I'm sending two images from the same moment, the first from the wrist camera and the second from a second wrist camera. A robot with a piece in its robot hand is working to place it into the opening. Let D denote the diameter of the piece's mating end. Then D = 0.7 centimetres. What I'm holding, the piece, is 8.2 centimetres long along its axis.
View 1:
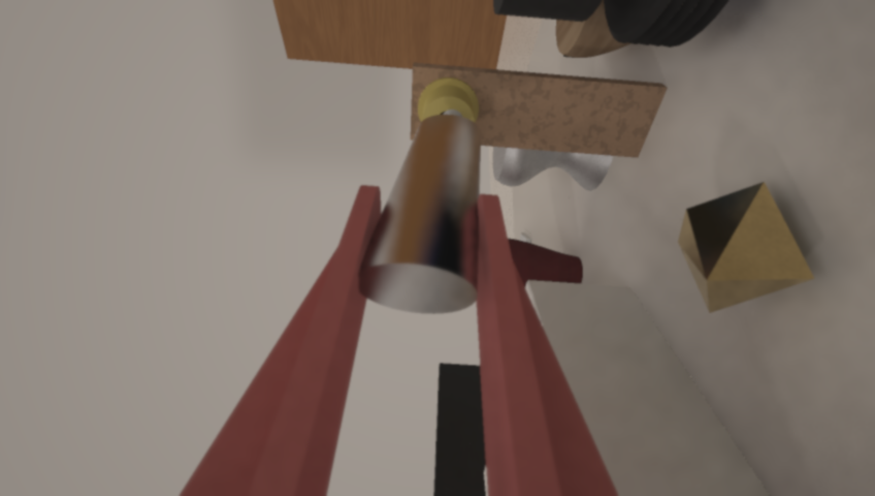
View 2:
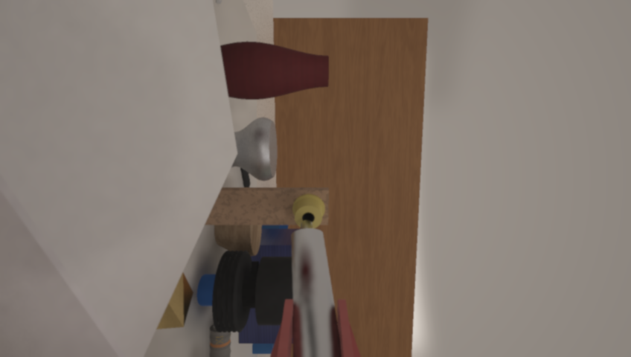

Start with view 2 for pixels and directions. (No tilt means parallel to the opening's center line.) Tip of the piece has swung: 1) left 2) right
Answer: 1

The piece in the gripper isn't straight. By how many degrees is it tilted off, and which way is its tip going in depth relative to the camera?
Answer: 5°, tip toward the camera

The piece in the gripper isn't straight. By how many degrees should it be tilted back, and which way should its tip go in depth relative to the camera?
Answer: 5°, tip away from the camera

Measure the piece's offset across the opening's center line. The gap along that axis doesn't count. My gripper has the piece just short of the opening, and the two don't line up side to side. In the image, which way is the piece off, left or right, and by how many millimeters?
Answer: Left, 1.0 mm

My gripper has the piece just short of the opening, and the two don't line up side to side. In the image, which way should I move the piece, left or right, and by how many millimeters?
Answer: Right, 1.0 mm

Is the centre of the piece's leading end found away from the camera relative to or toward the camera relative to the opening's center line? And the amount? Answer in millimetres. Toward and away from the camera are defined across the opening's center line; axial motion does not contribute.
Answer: 2.3 mm away

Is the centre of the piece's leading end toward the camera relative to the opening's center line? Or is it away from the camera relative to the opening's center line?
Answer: away
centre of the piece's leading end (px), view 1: (452, 120)
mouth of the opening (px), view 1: (448, 122)
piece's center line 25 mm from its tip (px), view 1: (445, 149)
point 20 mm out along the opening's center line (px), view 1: (447, 151)
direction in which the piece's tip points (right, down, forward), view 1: [0.10, -0.55, 0.83]
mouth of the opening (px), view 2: (308, 217)
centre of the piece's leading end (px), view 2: (306, 224)
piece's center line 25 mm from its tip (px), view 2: (308, 254)
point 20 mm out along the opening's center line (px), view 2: (307, 237)
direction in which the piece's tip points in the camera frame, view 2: [-0.08, -0.49, 0.87]
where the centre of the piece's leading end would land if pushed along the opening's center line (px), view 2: (306, 221)
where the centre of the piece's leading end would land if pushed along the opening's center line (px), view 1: (452, 116)

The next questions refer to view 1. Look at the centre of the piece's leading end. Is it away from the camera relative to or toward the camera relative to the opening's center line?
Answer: toward

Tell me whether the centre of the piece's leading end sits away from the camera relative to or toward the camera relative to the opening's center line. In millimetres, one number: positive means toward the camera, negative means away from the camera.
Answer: 2.1
